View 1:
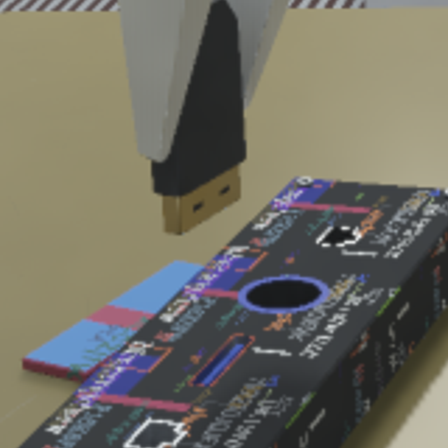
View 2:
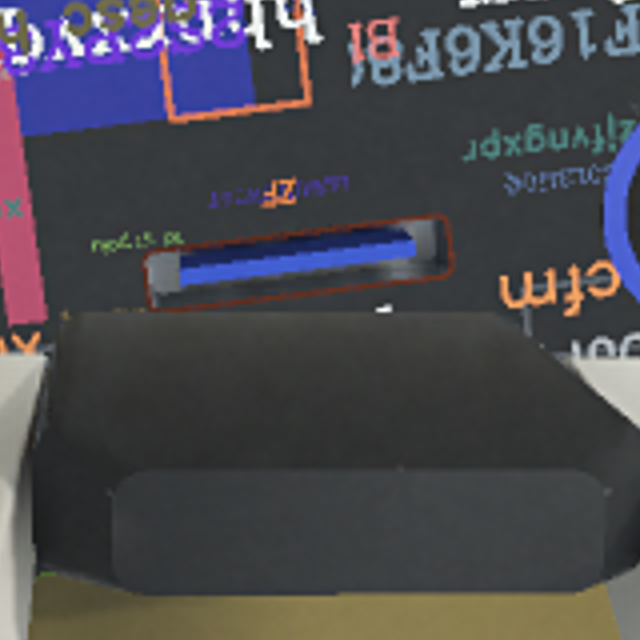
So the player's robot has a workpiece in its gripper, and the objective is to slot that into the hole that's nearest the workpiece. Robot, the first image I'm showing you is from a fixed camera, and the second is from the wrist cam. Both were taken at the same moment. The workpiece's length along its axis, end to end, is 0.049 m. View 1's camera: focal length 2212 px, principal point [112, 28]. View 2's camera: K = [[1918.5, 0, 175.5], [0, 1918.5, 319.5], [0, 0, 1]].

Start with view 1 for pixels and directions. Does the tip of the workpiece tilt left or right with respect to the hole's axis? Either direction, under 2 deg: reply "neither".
neither
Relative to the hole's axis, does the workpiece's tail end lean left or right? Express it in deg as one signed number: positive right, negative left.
1
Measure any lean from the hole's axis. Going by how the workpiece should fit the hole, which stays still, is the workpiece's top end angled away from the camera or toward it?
The top end is angled 2 degrees away from the camera.
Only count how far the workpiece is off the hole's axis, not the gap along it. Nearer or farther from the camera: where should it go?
farther
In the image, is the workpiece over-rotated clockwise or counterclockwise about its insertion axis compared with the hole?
clockwise
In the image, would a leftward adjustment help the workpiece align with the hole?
No
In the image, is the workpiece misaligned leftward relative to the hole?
Yes
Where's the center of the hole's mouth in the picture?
[222, 360]
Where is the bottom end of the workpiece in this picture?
[203, 215]
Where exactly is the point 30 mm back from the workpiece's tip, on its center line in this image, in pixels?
[194, 88]
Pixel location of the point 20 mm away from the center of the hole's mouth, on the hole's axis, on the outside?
[215, 280]
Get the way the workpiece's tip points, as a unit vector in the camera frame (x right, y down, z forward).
[0.08, 0.97, 0.24]
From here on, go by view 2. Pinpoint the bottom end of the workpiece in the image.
[276, 344]
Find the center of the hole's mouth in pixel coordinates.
[297, 264]
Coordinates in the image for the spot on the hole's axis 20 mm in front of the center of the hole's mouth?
[311, 299]
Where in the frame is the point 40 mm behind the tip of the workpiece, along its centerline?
[338, 485]
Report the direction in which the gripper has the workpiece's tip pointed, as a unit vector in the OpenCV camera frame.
[-0.03, -0.17, 0.99]
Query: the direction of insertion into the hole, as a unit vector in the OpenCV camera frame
[0.01, -0.17, 0.99]
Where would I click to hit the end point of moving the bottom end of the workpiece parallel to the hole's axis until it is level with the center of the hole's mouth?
[258, 268]
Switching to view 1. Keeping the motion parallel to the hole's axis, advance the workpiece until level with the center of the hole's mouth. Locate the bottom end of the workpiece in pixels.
[216, 366]
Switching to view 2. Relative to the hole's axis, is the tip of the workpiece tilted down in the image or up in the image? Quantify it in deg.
0 deg
